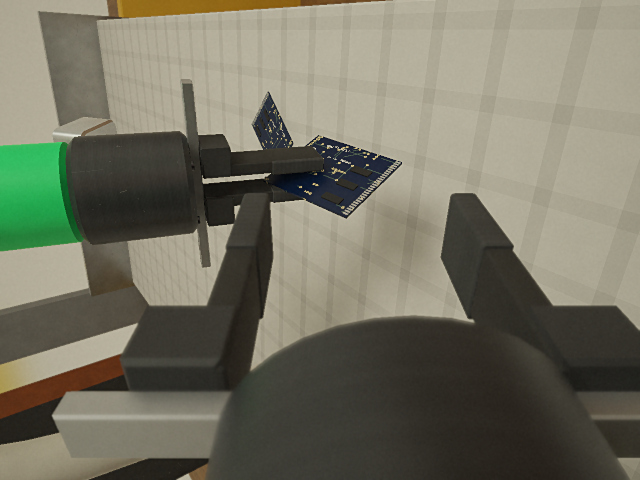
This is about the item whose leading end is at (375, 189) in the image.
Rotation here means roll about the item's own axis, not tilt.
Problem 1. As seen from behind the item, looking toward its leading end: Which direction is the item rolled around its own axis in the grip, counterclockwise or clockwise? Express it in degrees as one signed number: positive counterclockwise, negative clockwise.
-20
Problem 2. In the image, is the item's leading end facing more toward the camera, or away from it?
Toward
